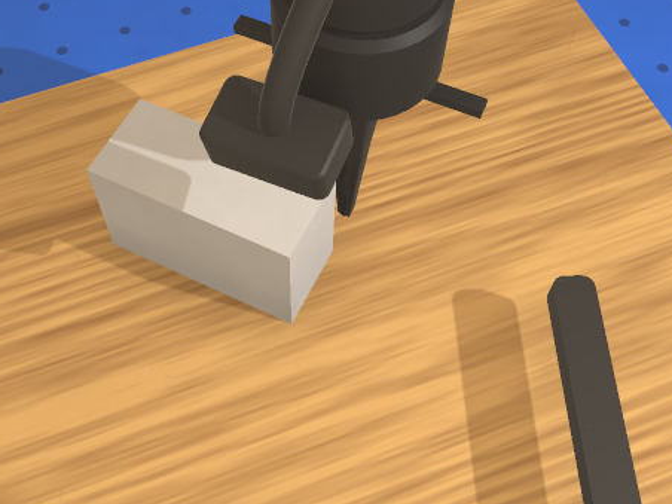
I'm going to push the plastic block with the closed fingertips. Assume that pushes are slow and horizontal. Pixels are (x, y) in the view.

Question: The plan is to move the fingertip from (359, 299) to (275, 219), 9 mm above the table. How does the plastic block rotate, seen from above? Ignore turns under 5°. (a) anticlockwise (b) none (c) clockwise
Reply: a
